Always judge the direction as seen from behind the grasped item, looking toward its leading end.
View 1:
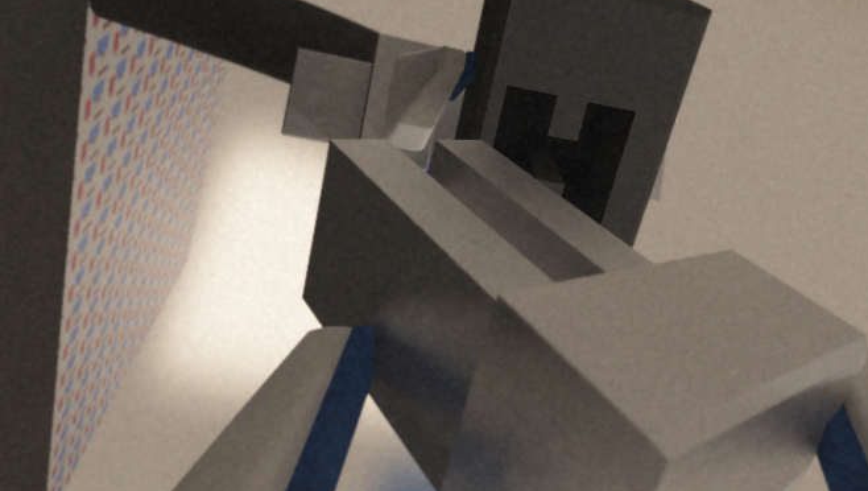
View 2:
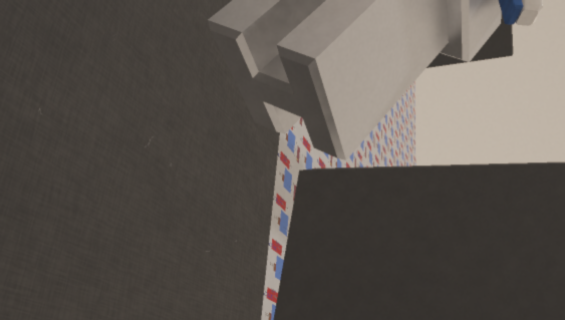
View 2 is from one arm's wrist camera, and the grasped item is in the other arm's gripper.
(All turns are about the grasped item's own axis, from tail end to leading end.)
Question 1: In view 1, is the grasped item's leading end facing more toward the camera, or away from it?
Away
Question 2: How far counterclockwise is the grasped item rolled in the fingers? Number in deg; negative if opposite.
-22
